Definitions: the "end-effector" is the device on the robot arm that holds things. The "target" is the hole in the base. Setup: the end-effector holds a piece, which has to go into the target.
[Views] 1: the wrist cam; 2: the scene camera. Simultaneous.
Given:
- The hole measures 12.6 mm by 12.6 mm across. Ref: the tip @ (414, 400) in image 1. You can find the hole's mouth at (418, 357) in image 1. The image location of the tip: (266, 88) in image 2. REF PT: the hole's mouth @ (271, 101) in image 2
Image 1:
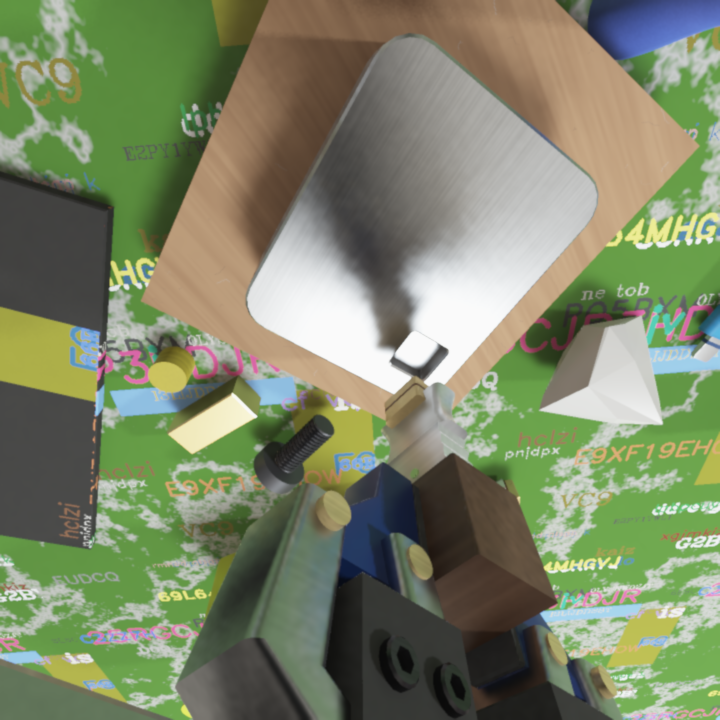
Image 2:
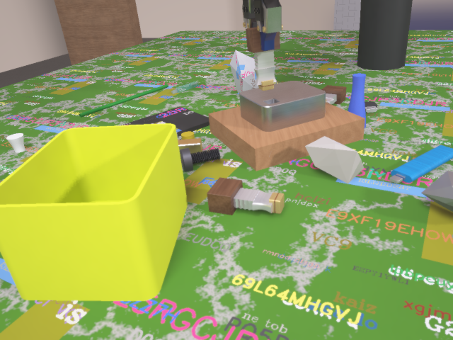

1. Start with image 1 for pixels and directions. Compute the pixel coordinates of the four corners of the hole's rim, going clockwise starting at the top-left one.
(414, 331), (449, 351), (422, 382), (388, 363)

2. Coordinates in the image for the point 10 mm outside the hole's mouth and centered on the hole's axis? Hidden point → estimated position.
(424, 376)

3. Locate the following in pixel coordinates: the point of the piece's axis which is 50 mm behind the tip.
(445, 572)

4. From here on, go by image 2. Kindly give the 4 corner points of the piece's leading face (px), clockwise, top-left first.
(258, 88), (269, 86), (273, 88), (263, 90)

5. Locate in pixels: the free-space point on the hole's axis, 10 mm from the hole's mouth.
(271, 91)

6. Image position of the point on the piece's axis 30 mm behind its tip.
(264, 57)

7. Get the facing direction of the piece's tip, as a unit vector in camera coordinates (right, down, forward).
[0.11, 0.90, 0.43]

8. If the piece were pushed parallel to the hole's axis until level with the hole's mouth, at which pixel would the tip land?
(266, 102)

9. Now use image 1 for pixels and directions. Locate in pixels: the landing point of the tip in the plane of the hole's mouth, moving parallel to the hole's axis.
(407, 371)

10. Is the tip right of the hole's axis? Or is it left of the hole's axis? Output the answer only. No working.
left

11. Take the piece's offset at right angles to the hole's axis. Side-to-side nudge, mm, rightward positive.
4.1 mm

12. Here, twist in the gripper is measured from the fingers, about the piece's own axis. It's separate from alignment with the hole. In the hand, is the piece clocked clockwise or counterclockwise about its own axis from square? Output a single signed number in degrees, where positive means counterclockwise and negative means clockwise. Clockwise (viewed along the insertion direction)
3

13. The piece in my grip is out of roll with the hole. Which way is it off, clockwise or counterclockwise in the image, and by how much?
Clockwise, by 7°.

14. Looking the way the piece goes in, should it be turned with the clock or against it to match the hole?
Against it

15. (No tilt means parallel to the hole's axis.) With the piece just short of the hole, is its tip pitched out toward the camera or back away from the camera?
Back away from the camera

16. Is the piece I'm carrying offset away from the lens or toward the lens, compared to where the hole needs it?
It's offset away from the lens.

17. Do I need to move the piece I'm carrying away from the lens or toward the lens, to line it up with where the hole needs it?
I need to move it toward the lens.

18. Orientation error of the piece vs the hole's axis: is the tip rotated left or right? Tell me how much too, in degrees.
right, 2°
